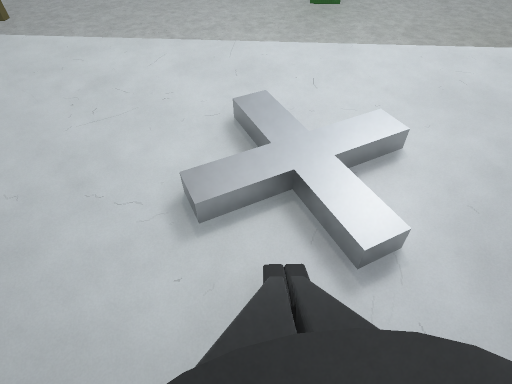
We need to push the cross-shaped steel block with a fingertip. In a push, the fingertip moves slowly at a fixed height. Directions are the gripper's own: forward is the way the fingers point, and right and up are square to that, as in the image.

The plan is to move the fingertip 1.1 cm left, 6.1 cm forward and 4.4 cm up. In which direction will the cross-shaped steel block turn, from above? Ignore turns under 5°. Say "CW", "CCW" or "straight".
CW
